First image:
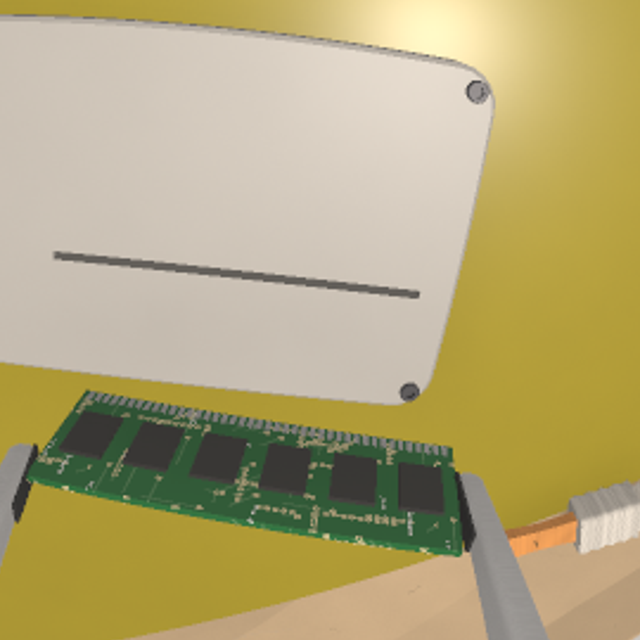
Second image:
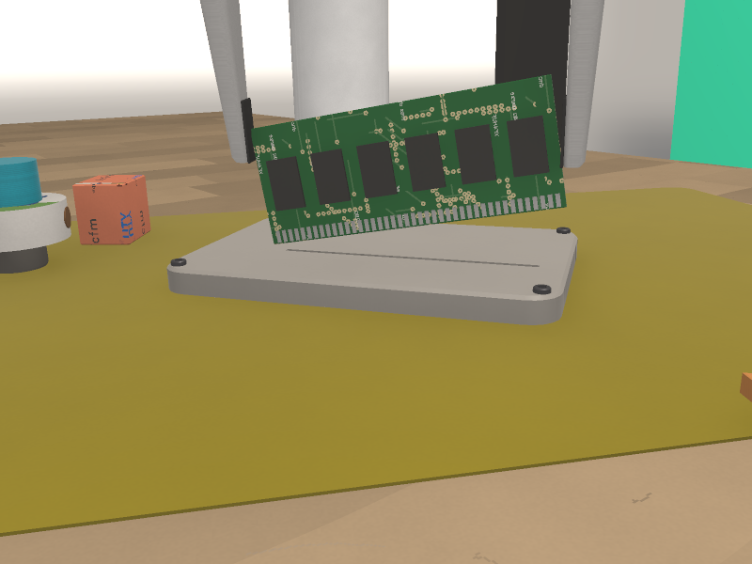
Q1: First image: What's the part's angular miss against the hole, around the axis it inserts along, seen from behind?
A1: 3 degrees counterclockwise
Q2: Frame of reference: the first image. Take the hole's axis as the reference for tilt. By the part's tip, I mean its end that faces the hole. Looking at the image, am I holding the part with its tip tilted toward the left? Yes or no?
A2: No
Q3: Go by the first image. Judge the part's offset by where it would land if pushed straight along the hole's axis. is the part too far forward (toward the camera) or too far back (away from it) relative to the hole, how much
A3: too far back, 29.1 mm
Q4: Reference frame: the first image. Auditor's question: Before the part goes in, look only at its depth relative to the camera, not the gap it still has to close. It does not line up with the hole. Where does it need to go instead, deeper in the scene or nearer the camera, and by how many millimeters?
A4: Nearer the camera, 29.1 mm
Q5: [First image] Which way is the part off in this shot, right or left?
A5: It's off to the right.
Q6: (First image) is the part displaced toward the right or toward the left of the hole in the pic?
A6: toward the right
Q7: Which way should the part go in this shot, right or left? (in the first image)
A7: It should go left.
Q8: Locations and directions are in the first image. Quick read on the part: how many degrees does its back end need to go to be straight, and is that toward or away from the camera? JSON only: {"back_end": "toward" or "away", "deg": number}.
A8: {"back_end": "away", "deg": 2}
